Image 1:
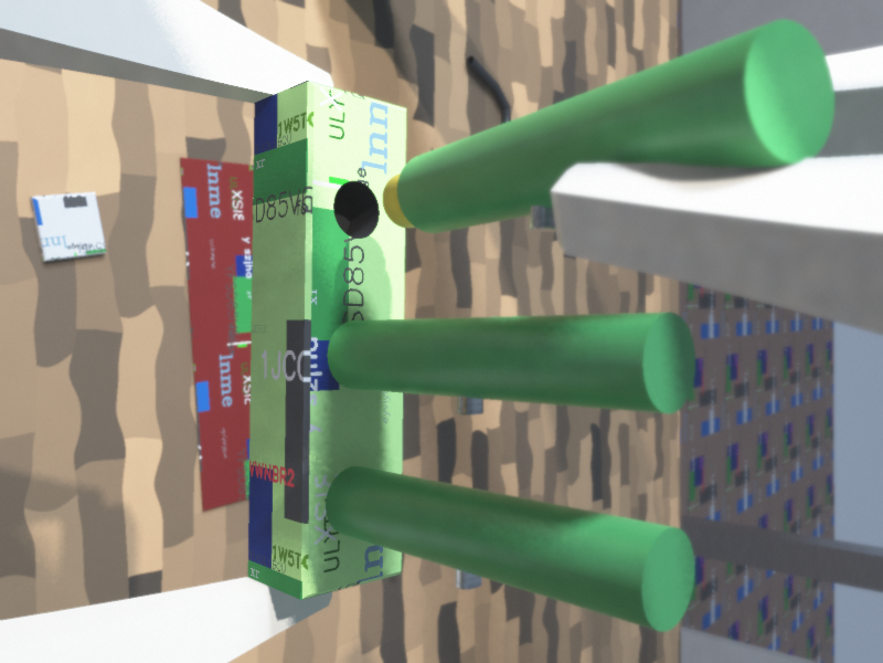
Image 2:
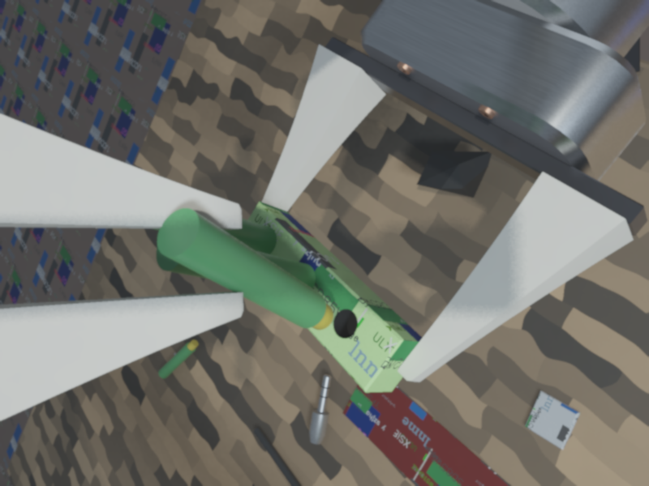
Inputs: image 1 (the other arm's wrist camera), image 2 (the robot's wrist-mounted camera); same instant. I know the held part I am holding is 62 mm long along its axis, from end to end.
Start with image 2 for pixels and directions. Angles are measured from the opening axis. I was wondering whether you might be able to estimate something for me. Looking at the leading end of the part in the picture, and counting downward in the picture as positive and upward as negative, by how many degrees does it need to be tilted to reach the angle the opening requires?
-12°
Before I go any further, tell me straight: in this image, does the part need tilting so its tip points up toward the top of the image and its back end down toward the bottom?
Yes
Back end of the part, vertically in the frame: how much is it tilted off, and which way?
12°, up
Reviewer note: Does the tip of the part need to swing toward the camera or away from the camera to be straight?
The tip needs to swing 6° toward the camera.
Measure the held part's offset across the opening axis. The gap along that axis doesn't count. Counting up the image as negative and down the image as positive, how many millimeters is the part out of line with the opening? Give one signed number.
-1.0 mm
